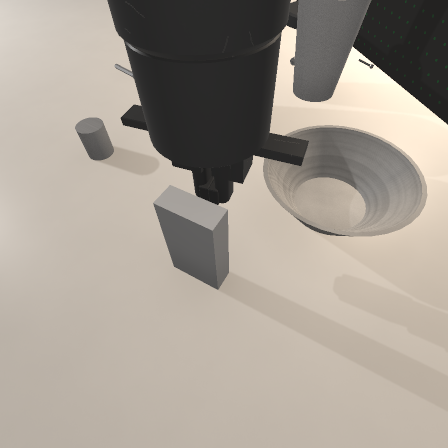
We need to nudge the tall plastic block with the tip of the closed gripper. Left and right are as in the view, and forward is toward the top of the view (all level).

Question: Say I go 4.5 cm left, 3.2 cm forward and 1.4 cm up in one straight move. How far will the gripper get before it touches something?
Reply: All the way
